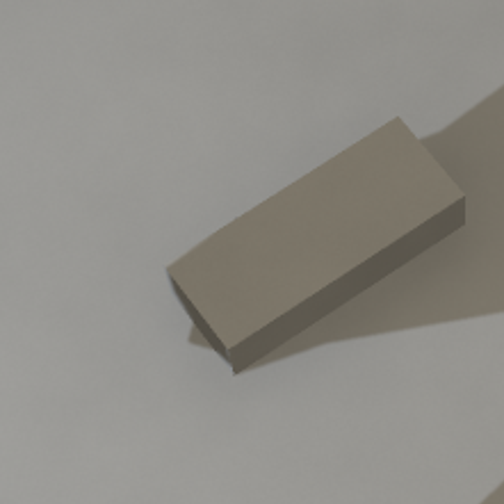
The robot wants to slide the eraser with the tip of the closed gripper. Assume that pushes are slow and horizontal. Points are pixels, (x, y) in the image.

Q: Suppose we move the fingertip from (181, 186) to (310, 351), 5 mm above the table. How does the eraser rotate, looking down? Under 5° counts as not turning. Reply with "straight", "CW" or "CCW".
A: CCW
